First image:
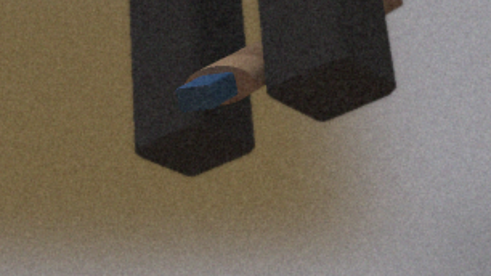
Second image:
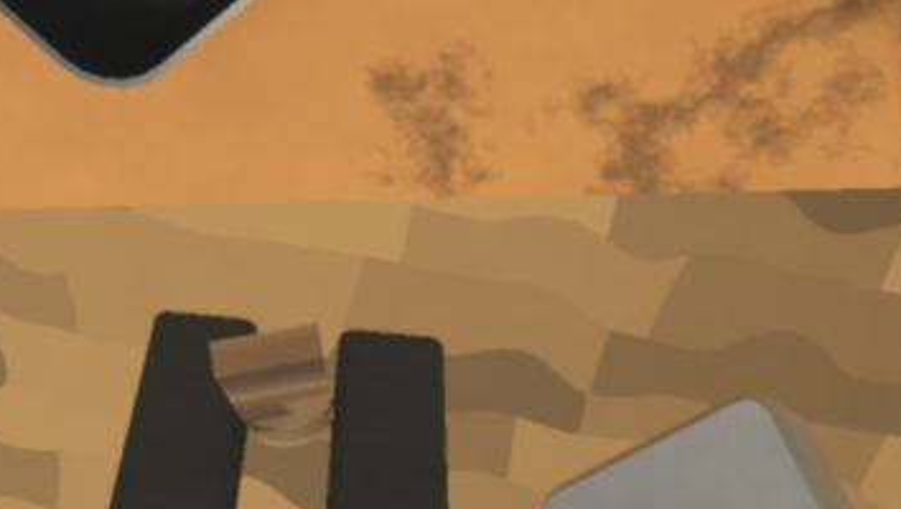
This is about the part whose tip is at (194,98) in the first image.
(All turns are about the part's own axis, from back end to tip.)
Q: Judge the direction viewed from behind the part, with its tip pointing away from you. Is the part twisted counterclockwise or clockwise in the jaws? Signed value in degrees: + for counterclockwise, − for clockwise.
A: 15
